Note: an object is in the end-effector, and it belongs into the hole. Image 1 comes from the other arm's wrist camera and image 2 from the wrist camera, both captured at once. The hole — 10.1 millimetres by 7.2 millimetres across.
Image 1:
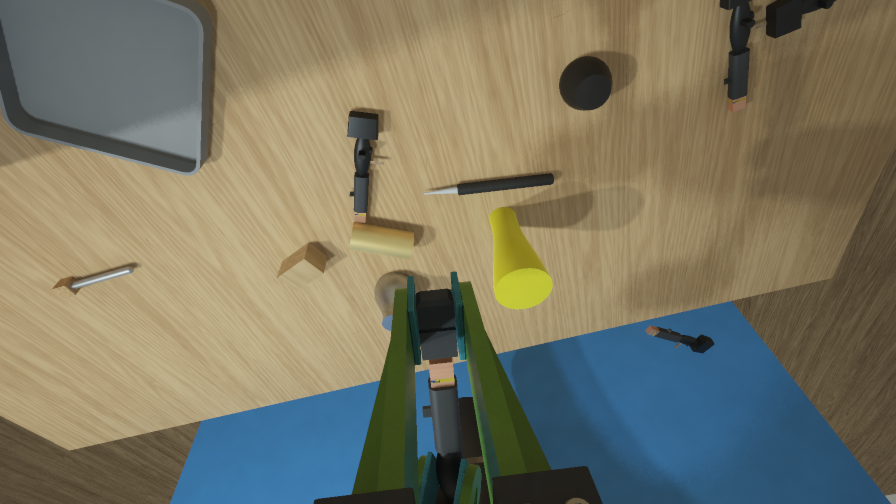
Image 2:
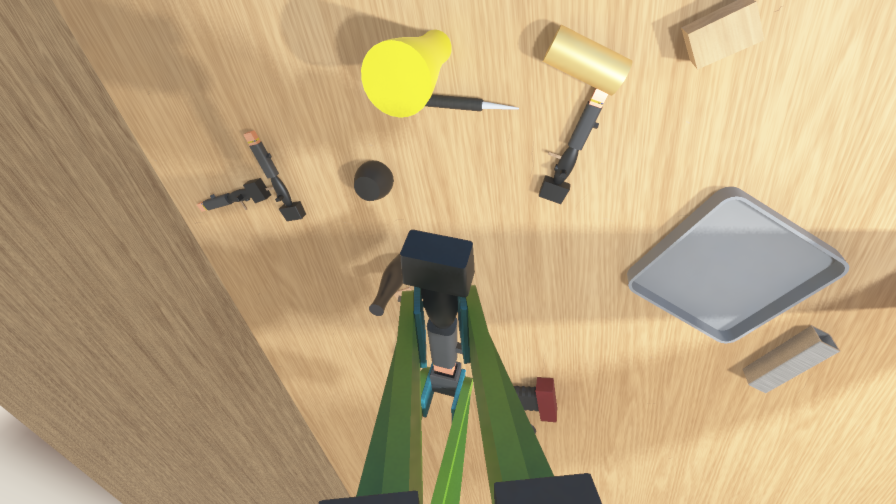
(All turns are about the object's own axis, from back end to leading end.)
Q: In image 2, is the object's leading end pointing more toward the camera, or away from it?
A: away
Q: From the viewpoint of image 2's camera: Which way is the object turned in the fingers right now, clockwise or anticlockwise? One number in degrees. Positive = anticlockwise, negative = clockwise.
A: -20.1
